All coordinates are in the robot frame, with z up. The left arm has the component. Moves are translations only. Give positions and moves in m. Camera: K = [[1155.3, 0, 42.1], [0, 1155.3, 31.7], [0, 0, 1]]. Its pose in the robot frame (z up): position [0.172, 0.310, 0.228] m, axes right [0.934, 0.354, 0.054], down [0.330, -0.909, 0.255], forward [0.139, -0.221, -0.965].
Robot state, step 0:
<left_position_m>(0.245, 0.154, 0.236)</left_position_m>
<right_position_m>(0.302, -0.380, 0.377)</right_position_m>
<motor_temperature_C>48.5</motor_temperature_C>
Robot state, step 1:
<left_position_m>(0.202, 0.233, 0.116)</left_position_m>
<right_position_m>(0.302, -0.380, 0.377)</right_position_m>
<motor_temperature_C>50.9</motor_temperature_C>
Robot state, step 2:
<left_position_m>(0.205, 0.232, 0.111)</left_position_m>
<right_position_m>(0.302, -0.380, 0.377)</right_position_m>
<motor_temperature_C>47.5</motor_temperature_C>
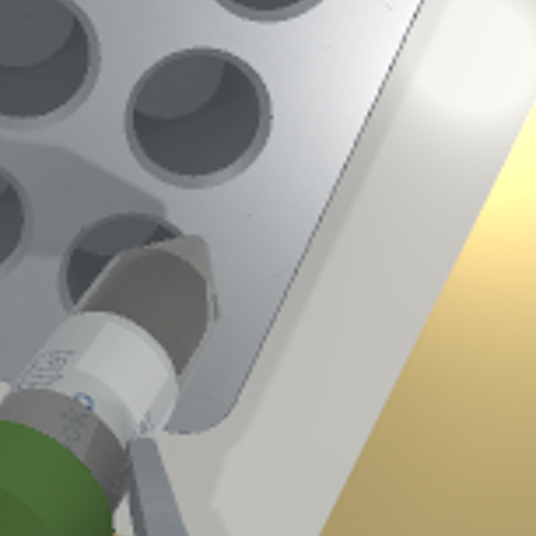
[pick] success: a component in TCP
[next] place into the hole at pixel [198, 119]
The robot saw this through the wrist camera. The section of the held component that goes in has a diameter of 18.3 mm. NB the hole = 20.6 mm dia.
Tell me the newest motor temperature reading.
47.5 C
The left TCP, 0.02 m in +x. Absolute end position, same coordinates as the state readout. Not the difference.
(0.225, 0.232, 0.111)
